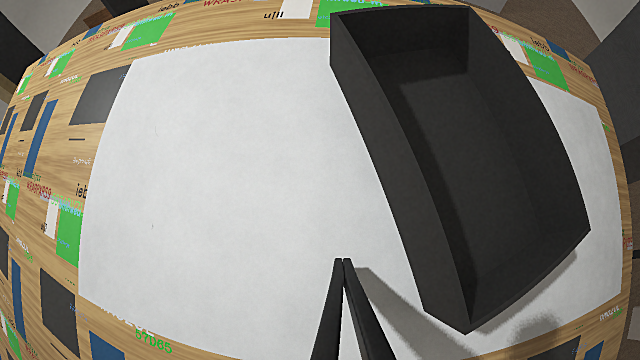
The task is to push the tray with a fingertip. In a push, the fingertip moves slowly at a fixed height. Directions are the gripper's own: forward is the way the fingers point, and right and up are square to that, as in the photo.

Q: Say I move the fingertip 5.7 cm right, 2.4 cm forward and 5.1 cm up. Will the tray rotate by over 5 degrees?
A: No.
